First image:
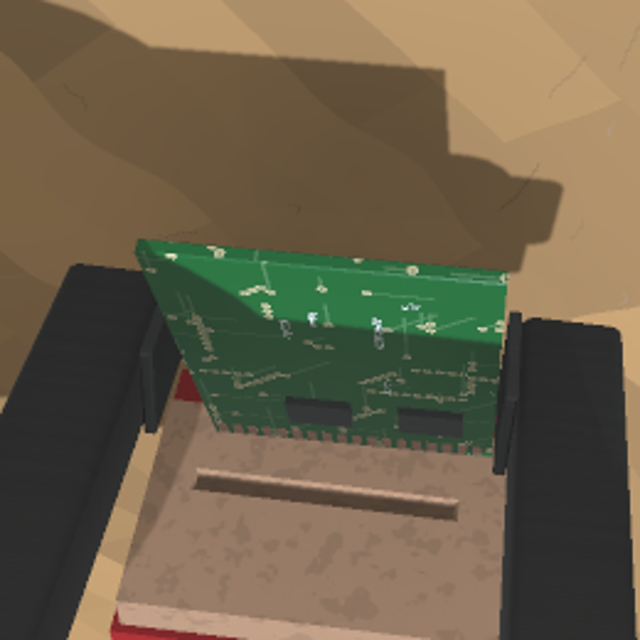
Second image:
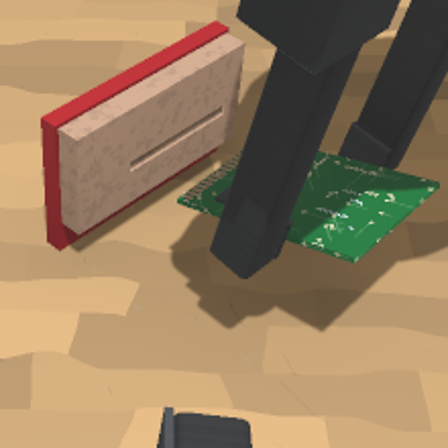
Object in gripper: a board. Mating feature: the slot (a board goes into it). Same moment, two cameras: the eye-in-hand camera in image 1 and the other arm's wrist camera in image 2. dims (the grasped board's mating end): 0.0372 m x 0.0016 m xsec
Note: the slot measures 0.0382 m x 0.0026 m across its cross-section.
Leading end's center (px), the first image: x=354, y=439
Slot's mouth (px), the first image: x=325, y=494
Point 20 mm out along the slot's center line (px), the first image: x=327, y=419
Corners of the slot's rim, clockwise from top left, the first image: x=198, y=471, x=455, y=502, x=454, y=518, x=194, y=486
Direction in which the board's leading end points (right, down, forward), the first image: [0.00, 0.50, 0.87]
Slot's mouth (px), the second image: x=178, y=137
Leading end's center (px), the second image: x=220, y=168
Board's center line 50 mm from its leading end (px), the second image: x=382, y=216
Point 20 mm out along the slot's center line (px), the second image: x=231, y=169
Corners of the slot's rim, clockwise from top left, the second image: x=131, y=163, x=223, y=106, x=222, y=113, x=131, y=170
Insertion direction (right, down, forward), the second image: [-0.67, -0.53, 0.52]
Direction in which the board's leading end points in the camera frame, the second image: [-0.69, -0.31, 0.65]
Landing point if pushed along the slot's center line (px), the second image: x=169, y=137
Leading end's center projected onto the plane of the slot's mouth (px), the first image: x=350, y=511

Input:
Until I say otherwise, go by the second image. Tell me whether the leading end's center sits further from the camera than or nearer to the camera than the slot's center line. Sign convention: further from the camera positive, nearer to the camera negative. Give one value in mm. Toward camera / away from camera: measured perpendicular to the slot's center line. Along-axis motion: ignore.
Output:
-4.5

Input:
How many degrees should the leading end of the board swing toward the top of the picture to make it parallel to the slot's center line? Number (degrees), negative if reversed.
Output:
12

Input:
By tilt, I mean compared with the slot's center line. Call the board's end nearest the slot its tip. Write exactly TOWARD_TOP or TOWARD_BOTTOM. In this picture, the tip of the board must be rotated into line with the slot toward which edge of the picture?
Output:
TOWARD_TOP

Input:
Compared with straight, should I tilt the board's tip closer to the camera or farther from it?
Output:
Closer to the camera.

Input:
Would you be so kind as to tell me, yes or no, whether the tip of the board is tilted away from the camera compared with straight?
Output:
Yes

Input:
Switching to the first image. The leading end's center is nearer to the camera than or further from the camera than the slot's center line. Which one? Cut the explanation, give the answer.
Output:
Nearer
